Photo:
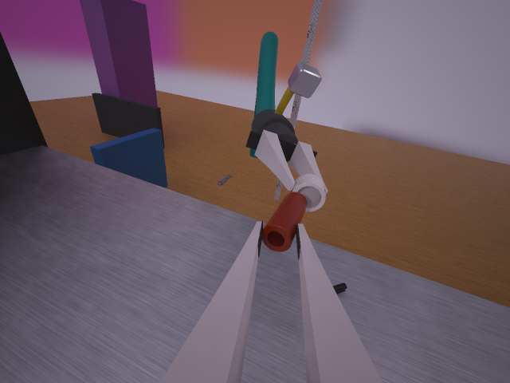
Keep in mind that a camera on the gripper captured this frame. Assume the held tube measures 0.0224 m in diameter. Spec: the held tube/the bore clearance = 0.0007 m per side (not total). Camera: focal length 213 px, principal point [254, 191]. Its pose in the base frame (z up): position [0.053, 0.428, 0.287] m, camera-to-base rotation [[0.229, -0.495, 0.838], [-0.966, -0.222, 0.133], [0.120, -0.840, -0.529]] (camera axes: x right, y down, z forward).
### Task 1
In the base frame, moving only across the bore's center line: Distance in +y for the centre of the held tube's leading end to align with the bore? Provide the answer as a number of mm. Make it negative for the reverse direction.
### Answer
-11.2

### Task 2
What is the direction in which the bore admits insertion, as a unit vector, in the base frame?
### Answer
[0.99, 0.00, -0.11]

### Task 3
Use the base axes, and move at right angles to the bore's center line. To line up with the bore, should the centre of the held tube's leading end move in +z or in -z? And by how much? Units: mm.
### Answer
+z, 3.7 mm

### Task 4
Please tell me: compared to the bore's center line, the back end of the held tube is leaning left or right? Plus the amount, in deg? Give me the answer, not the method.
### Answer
left, 10°

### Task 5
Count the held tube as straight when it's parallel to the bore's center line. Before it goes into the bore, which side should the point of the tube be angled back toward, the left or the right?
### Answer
It should be angled back toward the left.

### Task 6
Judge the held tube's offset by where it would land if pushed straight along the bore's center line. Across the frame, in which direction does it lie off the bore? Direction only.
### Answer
left

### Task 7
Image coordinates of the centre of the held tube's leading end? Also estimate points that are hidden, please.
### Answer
[295, 203]

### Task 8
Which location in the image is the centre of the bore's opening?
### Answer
[308, 197]

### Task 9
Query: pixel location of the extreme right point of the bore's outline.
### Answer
[321, 198]

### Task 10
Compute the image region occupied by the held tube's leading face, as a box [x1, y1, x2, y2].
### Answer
[283, 191, 307, 213]

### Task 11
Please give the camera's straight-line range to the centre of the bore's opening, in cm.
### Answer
21.0 cm

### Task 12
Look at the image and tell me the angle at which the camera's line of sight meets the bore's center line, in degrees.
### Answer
25°

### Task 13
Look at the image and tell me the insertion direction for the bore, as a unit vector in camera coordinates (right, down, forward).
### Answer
[0.21, -0.40, 0.89]

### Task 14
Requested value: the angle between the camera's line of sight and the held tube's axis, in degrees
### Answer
29°

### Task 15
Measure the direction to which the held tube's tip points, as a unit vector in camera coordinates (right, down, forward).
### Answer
[0.39, -0.38, 0.84]

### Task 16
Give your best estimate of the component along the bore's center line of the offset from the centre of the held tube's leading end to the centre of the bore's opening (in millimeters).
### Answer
10.0 mm

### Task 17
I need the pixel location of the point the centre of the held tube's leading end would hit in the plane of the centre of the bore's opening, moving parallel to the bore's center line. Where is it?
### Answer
[295, 198]

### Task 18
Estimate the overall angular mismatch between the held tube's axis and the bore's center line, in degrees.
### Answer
11°
